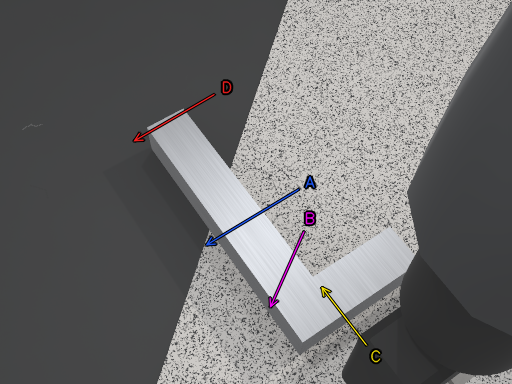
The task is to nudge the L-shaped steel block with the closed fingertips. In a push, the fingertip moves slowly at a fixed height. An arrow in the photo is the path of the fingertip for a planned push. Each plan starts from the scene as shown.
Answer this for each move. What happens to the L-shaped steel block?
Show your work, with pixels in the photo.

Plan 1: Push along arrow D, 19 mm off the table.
Center of mass: (268, 236)
Path: (214, 94) to (134, 140)
Looking along the push, its line passes 94 mm right of the center of mass.
Pushing on the right turns it counterclockwise.
Answer: It slides, and turns counterclockwise by about 20° (seen from above).

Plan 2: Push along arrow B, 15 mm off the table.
Center of mass: (268, 236)
Path: (304, 231) to (270, 306)
Looking along the push, its line passes 17 mm left of the center of mass.
Pushing on the left turns it clockwise.
Answer: It slides, and turns clockwise by about 20° (seen from above).
